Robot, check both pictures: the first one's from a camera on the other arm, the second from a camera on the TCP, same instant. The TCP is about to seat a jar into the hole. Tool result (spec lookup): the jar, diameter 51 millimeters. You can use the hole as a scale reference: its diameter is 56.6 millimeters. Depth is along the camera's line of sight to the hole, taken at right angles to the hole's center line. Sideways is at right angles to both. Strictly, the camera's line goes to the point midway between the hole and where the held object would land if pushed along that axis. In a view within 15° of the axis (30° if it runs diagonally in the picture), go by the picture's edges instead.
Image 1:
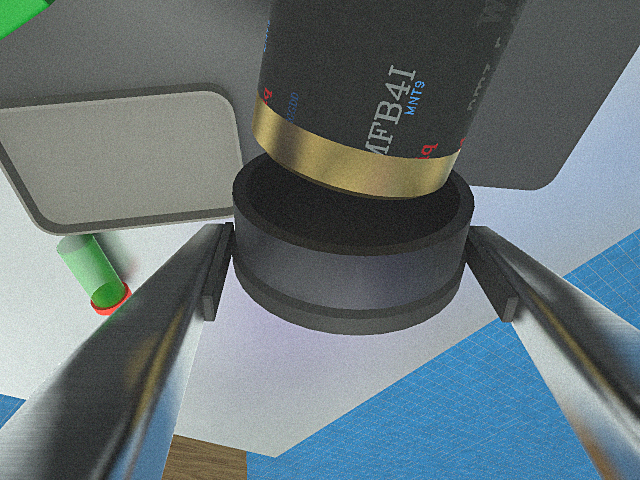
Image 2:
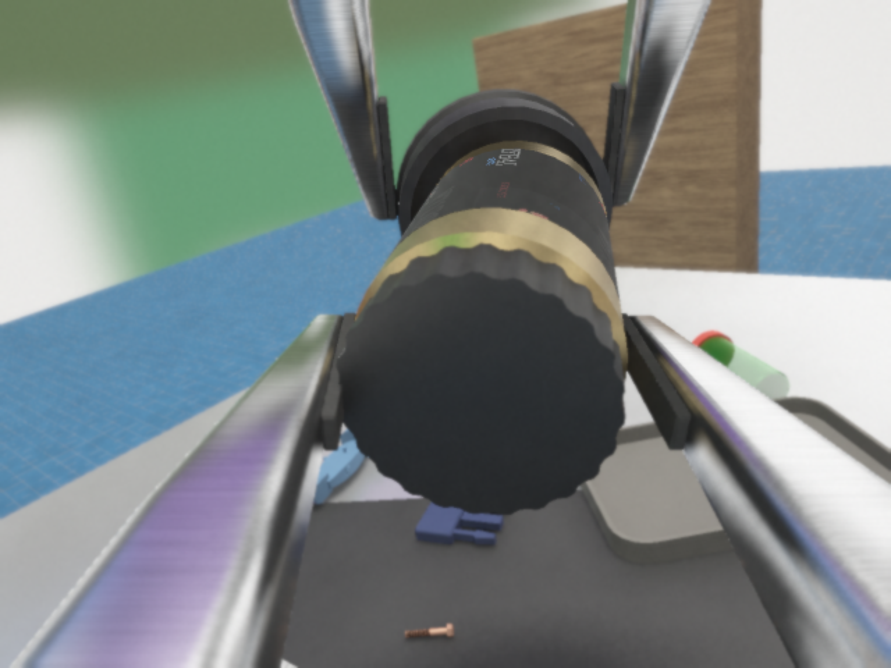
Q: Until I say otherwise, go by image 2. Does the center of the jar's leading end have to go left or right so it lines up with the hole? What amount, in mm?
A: Left, 1.2 mm
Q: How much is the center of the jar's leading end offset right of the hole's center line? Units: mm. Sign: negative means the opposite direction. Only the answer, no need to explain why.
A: 1.2
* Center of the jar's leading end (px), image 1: (348, 150)
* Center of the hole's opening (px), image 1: (351, 184)
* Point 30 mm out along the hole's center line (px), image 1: (361, 69)
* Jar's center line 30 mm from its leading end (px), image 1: (385, 27)
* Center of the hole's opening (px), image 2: (505, 218)
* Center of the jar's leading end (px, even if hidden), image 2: (514, 230)
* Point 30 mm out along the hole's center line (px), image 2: (519, 255)
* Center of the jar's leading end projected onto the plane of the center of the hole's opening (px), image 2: (510, 219)
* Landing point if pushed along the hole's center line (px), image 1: (346, 183)
